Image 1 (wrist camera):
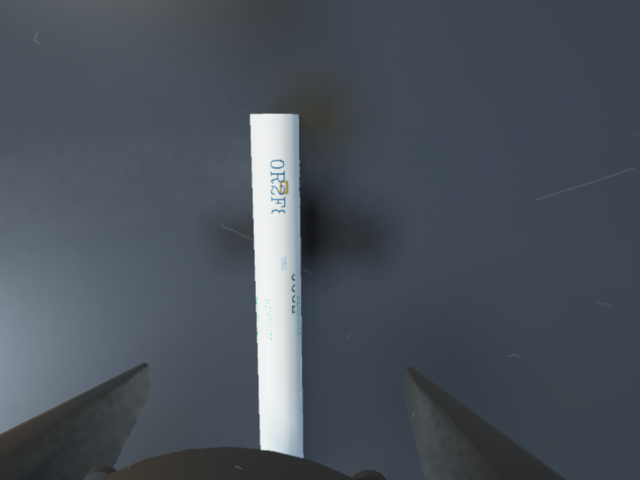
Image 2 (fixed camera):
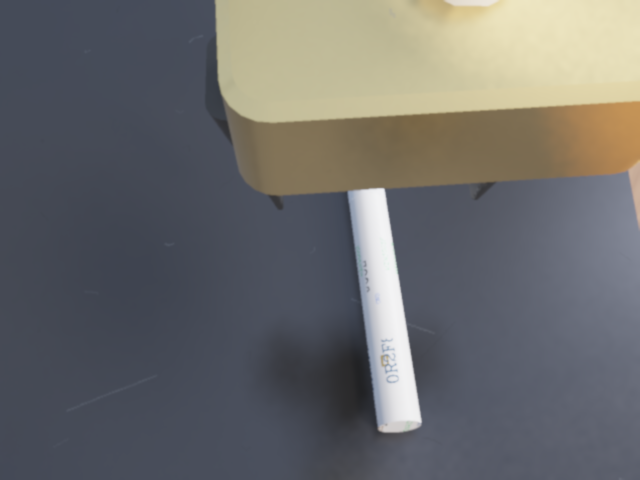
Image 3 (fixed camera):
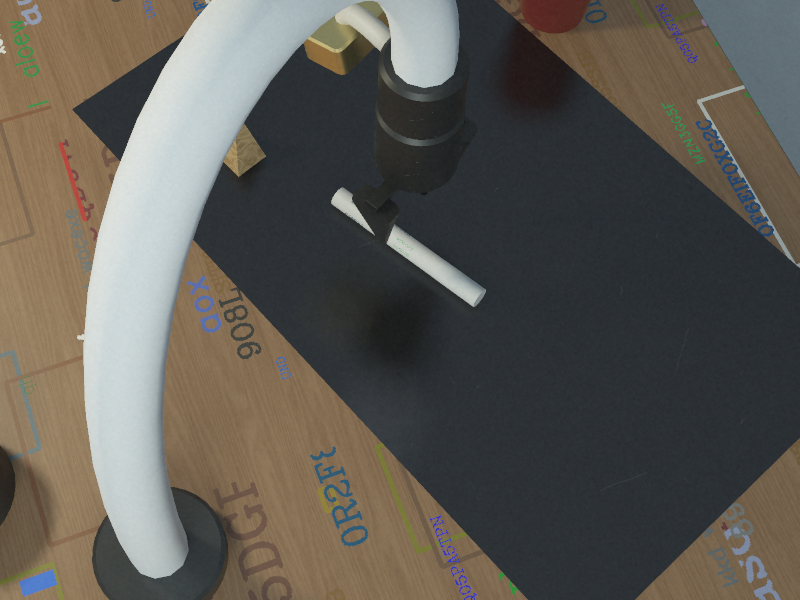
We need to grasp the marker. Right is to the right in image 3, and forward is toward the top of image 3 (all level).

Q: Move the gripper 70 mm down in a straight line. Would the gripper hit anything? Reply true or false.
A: true
